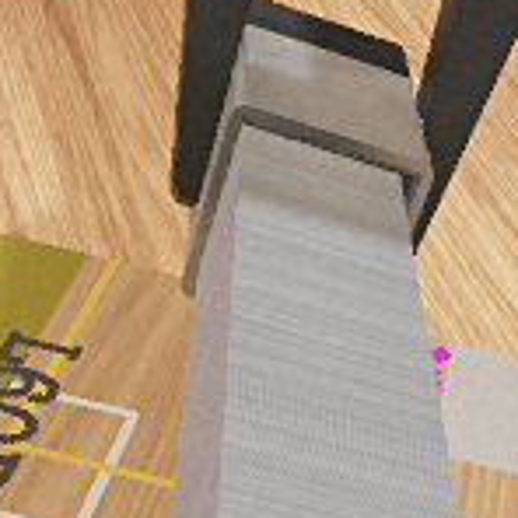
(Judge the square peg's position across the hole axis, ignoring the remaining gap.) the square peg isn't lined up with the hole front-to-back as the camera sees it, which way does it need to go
back, away from the camera

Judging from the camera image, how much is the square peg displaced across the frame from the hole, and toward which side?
1.1 mm toward the left

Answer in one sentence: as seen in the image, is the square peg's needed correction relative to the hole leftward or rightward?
Its needed correction is rightward.

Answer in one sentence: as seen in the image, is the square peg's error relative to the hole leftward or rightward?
Its error is leftward.
